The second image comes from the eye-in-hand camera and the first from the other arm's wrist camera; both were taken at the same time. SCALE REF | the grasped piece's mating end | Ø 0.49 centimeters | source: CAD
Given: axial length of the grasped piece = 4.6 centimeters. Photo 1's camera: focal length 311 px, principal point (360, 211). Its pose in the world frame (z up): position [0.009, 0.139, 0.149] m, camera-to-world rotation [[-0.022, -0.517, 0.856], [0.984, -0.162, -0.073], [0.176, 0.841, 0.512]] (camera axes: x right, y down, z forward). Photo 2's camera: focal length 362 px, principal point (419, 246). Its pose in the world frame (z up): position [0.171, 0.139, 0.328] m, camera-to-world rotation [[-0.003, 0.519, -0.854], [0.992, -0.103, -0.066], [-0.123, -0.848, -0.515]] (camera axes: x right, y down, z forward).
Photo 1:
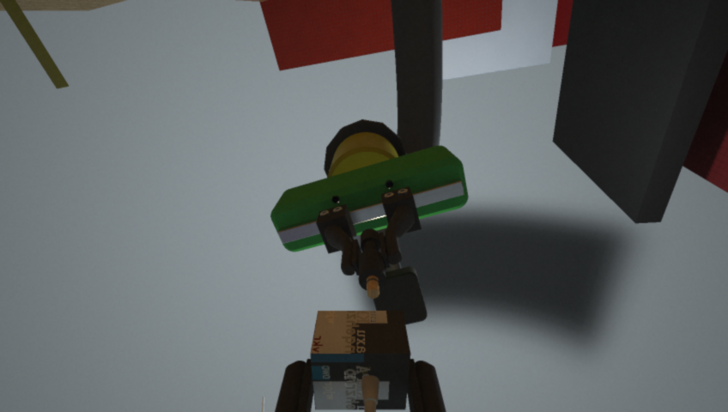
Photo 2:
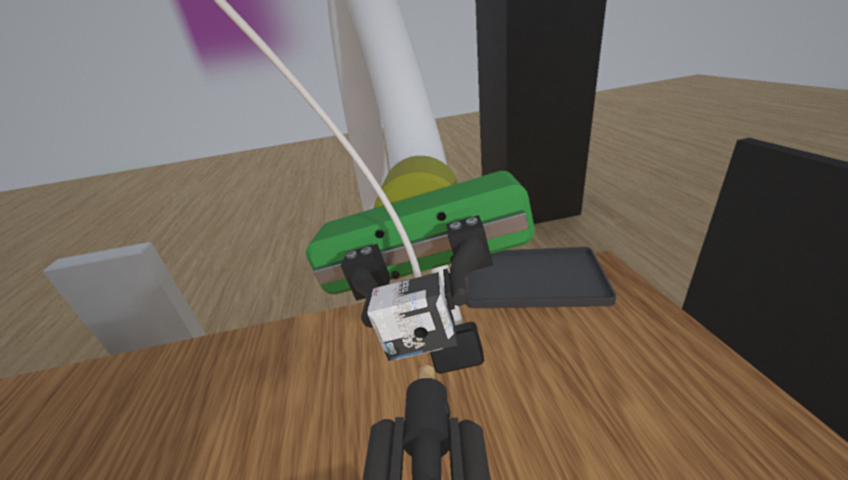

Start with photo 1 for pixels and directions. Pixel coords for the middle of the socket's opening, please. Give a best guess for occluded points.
(368, 331)
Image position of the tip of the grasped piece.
(373, 293)
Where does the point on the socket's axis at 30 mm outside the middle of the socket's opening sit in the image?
(366, 277)
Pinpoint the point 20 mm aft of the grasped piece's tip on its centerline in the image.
(371, 264)
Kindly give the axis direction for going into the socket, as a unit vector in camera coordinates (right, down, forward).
[0.00, 0.41, -0.91]
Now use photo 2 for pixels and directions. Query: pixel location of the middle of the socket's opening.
(420, 332)
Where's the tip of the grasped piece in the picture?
(426, 371)
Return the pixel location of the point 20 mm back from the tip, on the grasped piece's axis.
(426, 428)
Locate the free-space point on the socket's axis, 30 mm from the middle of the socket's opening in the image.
(418, 400)
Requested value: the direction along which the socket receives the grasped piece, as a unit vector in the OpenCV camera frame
[0.02, -0.41, 0.91]
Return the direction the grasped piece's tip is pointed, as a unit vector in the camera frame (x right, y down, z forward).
[0.02, -0.41, 0.91]
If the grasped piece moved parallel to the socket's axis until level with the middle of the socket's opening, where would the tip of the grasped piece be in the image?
(426, 330)
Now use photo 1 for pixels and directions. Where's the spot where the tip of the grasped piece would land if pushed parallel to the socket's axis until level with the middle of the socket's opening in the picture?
(375, 332)
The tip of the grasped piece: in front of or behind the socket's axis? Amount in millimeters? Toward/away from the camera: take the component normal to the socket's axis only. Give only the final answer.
0.3 mm behind
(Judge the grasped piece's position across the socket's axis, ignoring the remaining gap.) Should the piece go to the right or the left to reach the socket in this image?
The left
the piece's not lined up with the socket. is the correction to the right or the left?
to the left
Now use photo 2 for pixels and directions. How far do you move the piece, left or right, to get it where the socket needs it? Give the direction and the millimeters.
2.1 mm left
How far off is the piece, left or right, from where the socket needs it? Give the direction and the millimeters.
2.1 mm right
